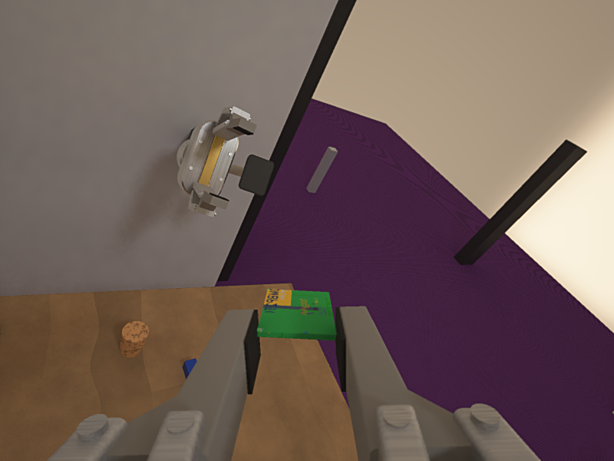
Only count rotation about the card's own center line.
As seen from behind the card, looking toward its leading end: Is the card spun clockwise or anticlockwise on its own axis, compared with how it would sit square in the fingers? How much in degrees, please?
5 degrees clockwise
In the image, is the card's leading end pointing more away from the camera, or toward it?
Away
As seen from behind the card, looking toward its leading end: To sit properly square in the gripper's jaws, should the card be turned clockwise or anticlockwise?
Anticlockwise
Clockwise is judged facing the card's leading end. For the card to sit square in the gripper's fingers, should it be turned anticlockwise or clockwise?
Clockwise
